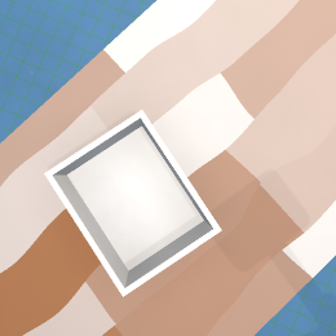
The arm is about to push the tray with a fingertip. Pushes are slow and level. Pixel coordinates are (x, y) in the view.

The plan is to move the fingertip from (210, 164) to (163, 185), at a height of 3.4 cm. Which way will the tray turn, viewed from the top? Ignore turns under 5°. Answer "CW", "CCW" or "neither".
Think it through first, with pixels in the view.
In the view, it goes mostly left.
The center of mass is at (134, 199).
The push's line passes through the center of mass.
Pushing left, through the center of mass, slides it with almost no turn.
Answer: neither
